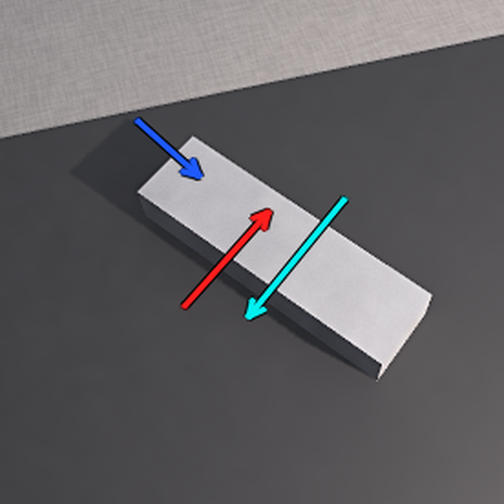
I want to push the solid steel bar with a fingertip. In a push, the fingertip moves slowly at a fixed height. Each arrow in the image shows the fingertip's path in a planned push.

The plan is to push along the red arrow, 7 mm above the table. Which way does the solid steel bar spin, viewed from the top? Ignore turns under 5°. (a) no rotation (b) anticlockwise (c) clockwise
c
